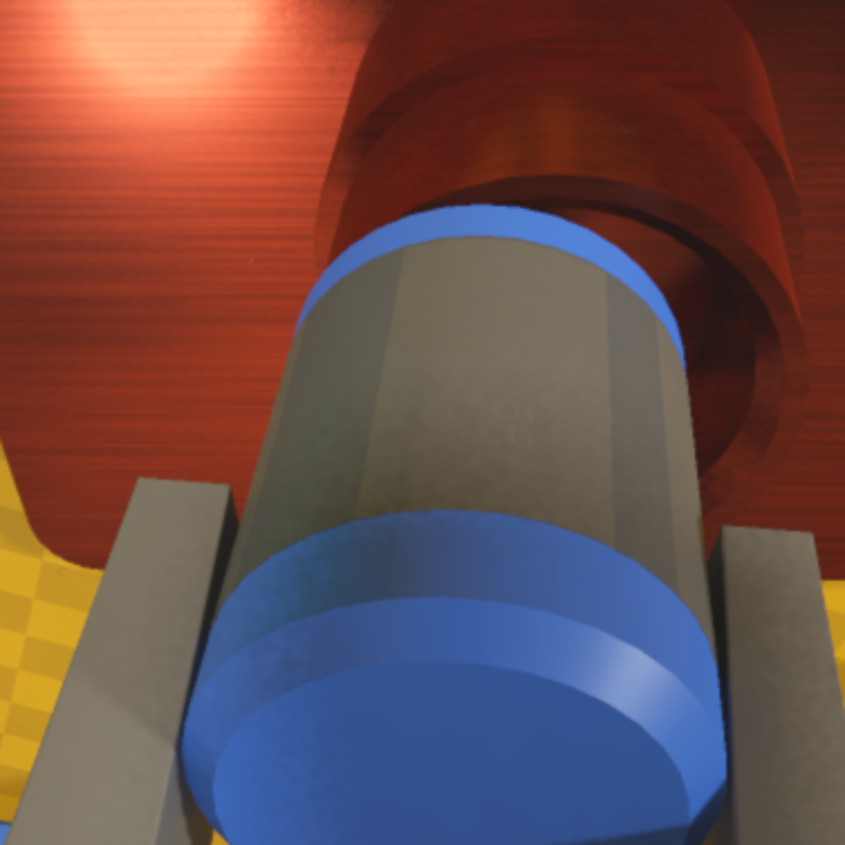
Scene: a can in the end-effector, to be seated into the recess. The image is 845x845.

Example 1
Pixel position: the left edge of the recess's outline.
[353, 386]
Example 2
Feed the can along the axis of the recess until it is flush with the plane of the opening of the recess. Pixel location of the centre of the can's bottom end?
[491, 337]
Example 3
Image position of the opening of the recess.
[554, 396]
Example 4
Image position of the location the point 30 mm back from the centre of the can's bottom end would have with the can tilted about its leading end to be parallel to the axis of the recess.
[462, 683]
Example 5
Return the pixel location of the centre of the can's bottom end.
[489, 357]
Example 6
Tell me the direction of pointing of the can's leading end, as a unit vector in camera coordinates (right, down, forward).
[0.04, -0.63, 0.78]
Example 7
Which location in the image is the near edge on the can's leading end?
[493, 216]
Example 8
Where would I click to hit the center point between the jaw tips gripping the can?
[471, 570]
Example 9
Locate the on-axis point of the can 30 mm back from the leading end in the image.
[462, 683]
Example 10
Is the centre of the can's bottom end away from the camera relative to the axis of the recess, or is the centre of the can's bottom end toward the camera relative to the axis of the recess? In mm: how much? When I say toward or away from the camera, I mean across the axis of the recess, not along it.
toward, 5.3 mm
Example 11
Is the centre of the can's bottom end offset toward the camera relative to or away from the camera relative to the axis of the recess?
toward
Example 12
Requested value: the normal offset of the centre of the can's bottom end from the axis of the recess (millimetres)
7.3 mm
